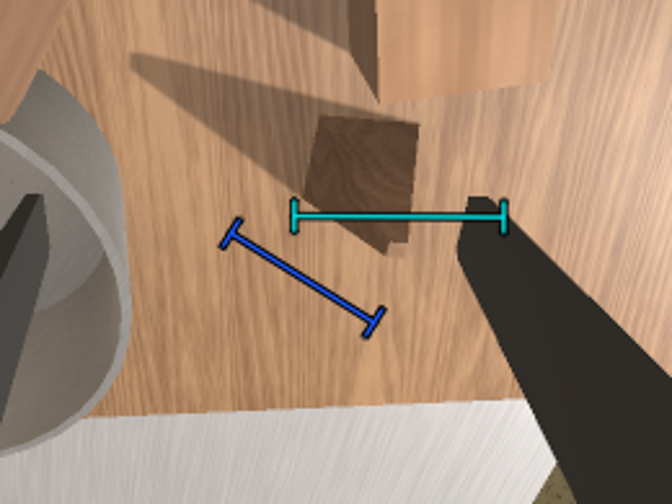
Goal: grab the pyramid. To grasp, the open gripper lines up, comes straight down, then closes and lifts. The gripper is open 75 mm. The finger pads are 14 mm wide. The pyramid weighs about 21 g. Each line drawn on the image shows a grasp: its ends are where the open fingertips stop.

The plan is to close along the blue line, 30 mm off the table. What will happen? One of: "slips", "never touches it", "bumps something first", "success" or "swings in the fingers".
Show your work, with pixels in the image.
Open fingertips: [231, 233] and [373, 322]
Way in: clear.
Between the pads: nothing. They close 21 mm to the side of it.
Answer: never touches it
